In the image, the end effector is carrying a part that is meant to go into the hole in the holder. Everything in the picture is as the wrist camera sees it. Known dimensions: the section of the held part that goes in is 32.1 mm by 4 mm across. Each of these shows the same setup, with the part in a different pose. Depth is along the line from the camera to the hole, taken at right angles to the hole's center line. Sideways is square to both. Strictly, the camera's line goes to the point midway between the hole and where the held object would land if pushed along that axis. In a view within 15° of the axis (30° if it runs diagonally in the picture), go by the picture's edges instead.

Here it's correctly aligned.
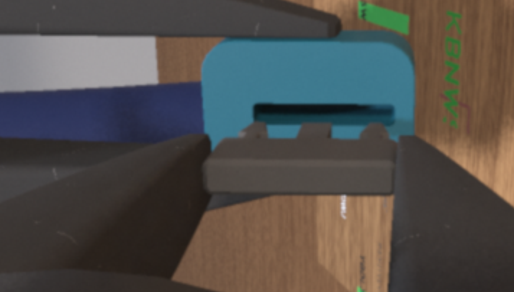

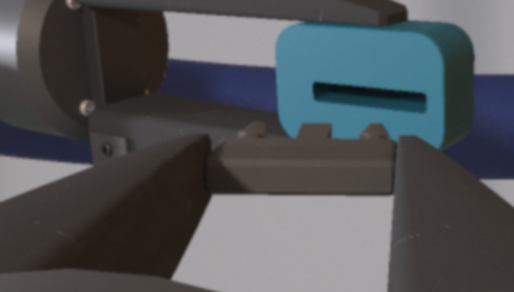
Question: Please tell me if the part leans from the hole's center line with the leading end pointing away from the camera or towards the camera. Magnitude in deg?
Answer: Away, 25 deg
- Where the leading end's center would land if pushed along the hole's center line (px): [388, 100]
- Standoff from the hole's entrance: 31.8 mm

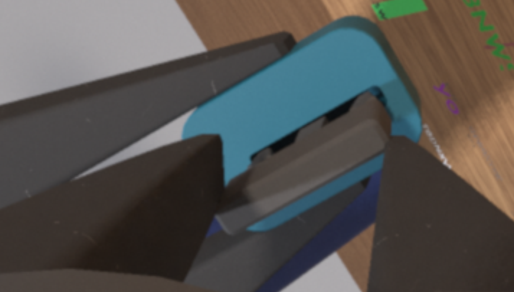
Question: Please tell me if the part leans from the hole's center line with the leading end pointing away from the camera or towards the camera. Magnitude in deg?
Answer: 0 deg
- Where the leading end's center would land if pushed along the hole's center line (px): [317, 129]
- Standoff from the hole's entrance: 0.2 mm

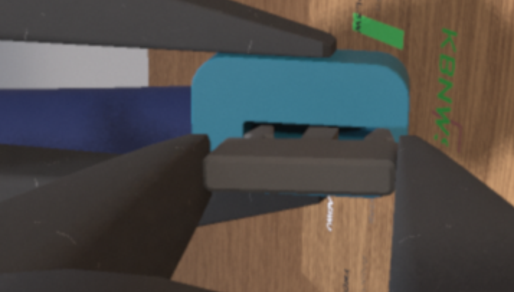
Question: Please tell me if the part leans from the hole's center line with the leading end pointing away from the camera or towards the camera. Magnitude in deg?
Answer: Away, 1 deg
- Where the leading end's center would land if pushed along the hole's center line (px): [328, 125]
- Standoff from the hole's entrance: 8.9 mm

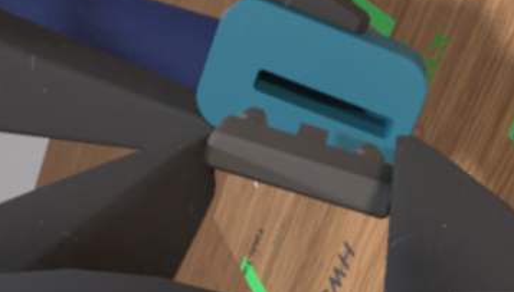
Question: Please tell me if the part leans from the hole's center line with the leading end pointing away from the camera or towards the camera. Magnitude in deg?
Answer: Away, 2 deg
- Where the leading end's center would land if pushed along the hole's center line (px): [317, 120]
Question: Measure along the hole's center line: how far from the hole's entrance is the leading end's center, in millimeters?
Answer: Unclear from nearly end-on: probably 0 to 14 mm. A side view would help.

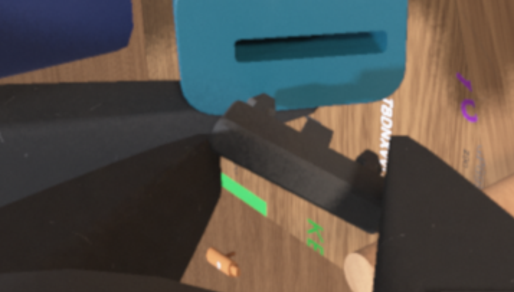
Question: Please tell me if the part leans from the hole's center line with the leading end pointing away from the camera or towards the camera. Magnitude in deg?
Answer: Away, 16 deg
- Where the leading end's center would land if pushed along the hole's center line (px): [312, 118]
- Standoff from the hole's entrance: 6.9 mm

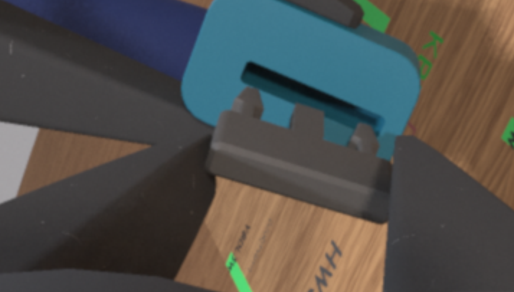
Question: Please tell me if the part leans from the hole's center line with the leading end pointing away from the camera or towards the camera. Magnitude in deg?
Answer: Towards, 7 deg
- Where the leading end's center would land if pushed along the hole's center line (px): [309, 108]
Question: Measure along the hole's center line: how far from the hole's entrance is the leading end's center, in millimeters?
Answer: Unclear from nearly end-on: probably 0 to 8 mm. A side view would help.

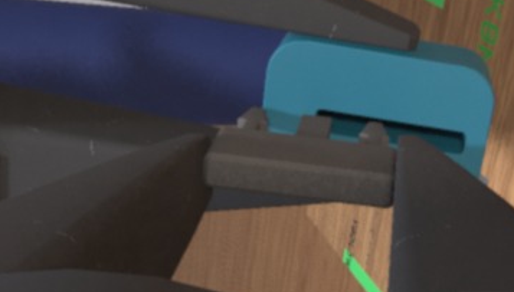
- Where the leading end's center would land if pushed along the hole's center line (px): [316, 122]
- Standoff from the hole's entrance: 0.6 mm
